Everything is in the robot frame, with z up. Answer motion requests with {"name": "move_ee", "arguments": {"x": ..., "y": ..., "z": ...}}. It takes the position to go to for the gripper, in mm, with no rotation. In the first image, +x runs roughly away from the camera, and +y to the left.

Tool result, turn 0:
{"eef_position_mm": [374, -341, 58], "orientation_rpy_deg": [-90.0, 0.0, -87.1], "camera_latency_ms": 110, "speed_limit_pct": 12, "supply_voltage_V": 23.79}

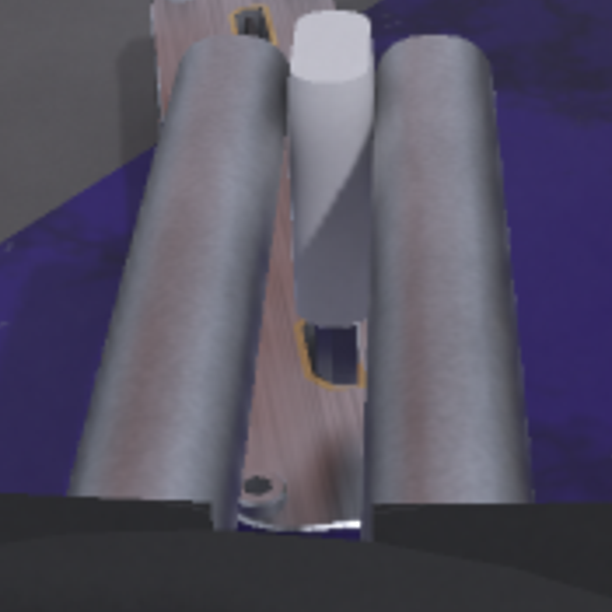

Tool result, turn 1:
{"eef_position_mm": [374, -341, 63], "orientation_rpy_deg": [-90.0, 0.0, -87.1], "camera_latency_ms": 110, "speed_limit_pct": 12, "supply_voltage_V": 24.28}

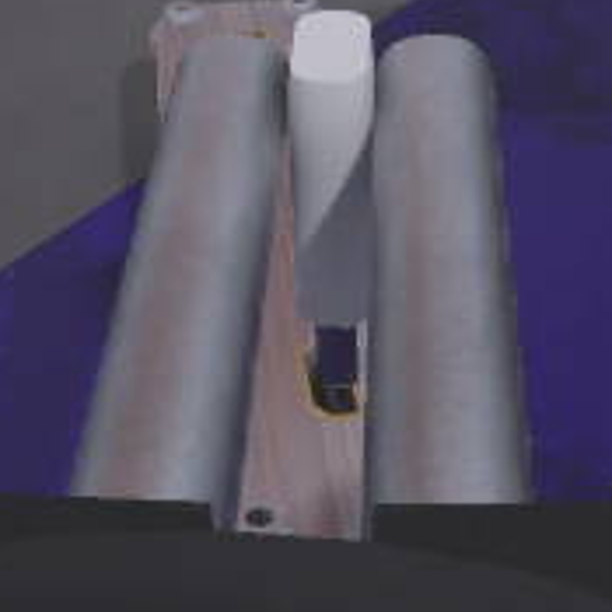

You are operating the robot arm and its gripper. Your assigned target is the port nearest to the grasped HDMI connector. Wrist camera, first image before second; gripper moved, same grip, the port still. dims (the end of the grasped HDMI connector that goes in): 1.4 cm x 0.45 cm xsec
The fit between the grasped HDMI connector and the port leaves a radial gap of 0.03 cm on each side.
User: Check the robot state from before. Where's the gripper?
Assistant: [374, -341, 63]
